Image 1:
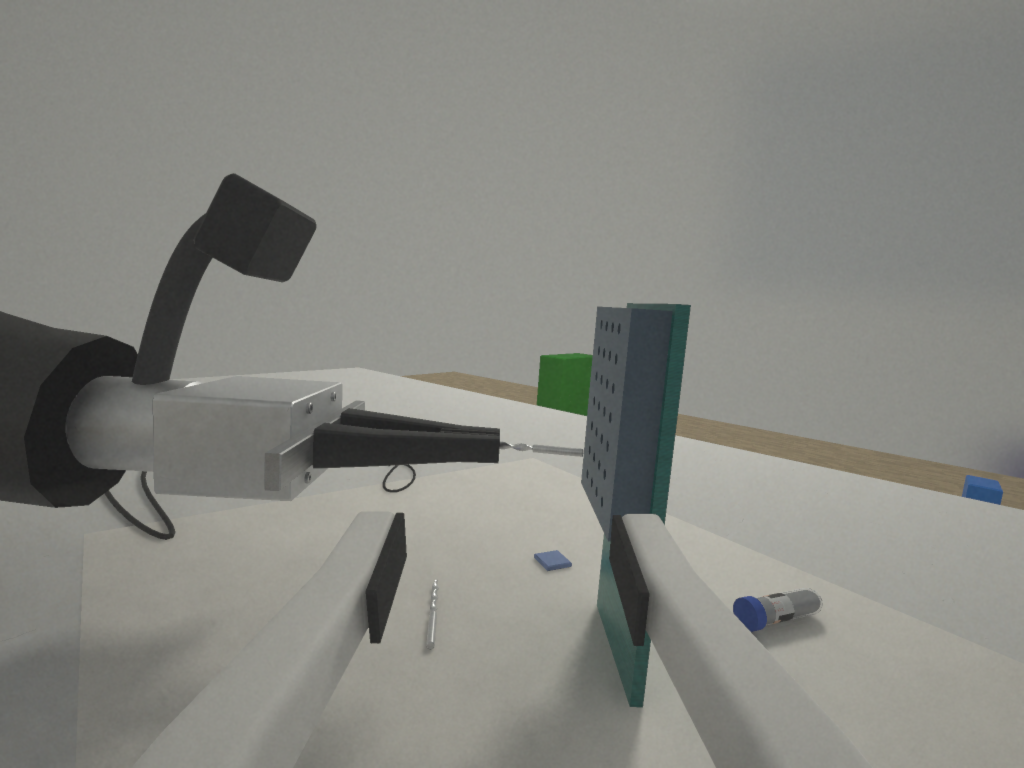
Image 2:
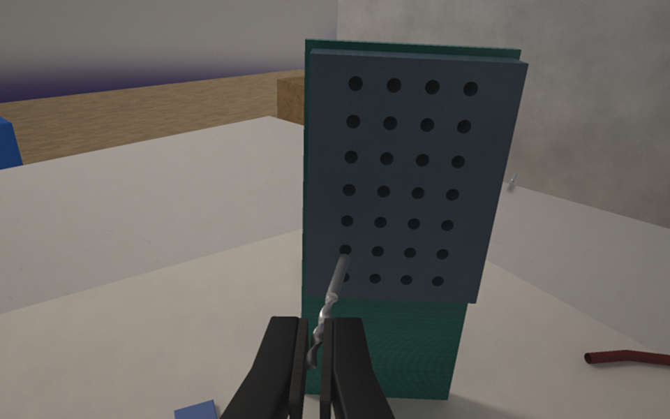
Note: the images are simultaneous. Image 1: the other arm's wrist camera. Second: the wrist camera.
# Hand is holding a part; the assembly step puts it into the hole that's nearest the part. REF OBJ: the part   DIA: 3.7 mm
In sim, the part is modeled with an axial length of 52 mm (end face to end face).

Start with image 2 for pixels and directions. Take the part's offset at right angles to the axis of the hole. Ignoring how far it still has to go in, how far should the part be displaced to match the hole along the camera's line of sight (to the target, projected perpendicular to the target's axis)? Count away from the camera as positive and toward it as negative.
-1.6 mm
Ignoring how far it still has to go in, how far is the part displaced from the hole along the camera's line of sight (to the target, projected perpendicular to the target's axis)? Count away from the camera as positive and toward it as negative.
+1.6 mm
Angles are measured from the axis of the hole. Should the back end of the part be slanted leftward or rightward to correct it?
It should be slanted rightward.
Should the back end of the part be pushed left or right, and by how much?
Right, 10°
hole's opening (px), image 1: (589, 450)
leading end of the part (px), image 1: (583, 452)
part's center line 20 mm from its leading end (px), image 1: (540, 448)
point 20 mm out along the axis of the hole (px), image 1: (546, 447)
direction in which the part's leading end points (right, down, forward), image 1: [0.99, 0.08, -0.14]
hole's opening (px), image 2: (345, 250)
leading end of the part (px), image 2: (344, 257)
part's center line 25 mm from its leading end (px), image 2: (330, 301)
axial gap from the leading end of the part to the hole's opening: 2.8 mm
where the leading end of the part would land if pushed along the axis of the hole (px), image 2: (344, 253)
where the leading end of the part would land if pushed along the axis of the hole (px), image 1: (589, 453)
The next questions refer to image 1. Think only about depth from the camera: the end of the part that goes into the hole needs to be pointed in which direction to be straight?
Away from the camera
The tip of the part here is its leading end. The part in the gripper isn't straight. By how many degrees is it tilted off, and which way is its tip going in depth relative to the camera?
10°, tip toward the camera
